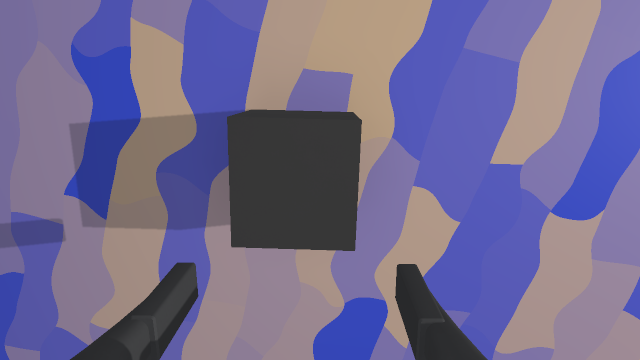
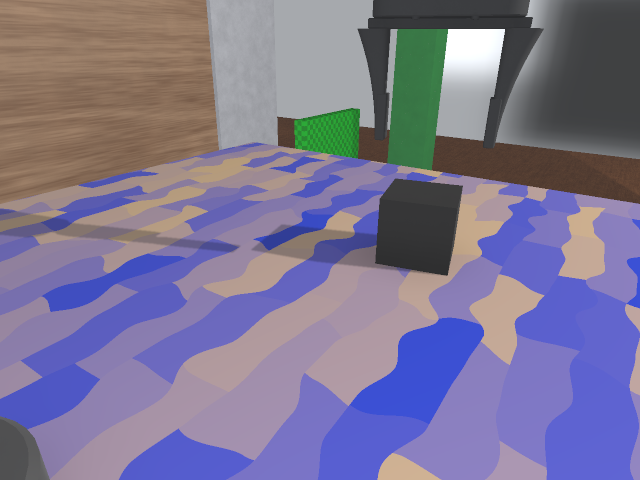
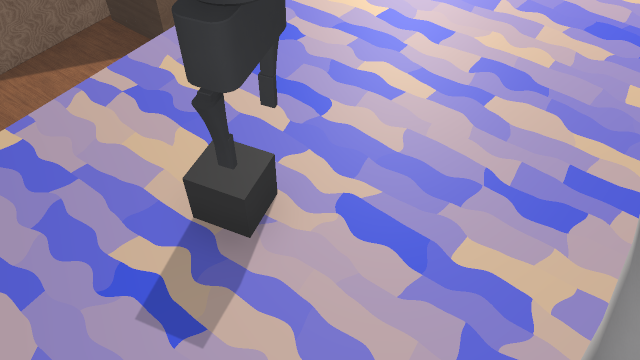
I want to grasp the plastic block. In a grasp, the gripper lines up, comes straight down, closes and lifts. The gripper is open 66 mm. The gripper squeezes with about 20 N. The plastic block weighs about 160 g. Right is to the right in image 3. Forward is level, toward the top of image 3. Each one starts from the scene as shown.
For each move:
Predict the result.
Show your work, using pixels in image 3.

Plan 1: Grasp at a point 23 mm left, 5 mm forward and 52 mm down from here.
Open fingertips: [209, 200] and [245, 147]
Their height above the table: 44 mm
Way in: clear.
The fingers overlap it by 9 mm from their tips.
Width at the pads: 55 mm
Once gripped, the pads press on it head-on.
Weight: about 160 g
Center of mass: [233, 186], 2 mm horizontally from the middle of where it's gripped
The pads can hold that.
Answer: It's held firmly, and lifts cleanly.

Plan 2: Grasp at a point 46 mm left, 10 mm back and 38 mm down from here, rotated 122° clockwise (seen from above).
Open fingertips: [178, 151] and [216, 200]
Their height above the table: 58 mm
Way in: clear.
Between the pads: nothing. They close 4 mm short of it.
Answer: The fingers miss it, and close on air.

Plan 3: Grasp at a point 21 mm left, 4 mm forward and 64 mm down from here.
Open fingertips: [214, 209] and [249, 156]
Their height above the table: 32 mm
Way in: clear.
The fingers overlap it by 21 mm from their tips.
Width at the pads: 55 mm
Once gripped, the pads press on it head-on.
Weight: about 160 g
Center of mass: [233, 186], 1 mm horizontally from the middle of where it's gripped
The pads can hold that.
Answer: It's held firmly, and lifts cleanly.

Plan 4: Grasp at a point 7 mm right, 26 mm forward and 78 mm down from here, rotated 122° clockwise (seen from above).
Open fingertips: [247, 153] and [286, 196]
Their height above the table: 19 mm
Way in: clear.
The fingers overlap it by 35 mm from their tips.
They meet a corner or a slope.
That's too steep for friction to hold.
Answer: It slips out as the fingers close.

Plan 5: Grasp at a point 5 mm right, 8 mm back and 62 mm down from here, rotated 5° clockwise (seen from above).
Open fingertips: [240, 219] and [280, 166]
Their height above the table: 34 mm
Way in: clear.
The fingers overlap it by 20 mm from their tips.
Width at the pads: 55 mm
Once gripped, the pads press on it head-on.
Weight: about 160 g
Center of mass: [233, 186], 28 mm horizontally from the middle of where it's gripped
The pads can hold that.
Answer: It's held firmly, and lifts cleanly.

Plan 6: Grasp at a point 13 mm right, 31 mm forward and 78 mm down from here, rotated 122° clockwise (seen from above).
Open fingertips: [255, 149] and [294, 192]
Their height above the table: 18 mm
Way in: clear.
The fingers overlap it by 35 mm from their tips.
They only catch its edge, so the first finger pushes it aside.
Answer: A finger catches its edge, and pushes it aside.
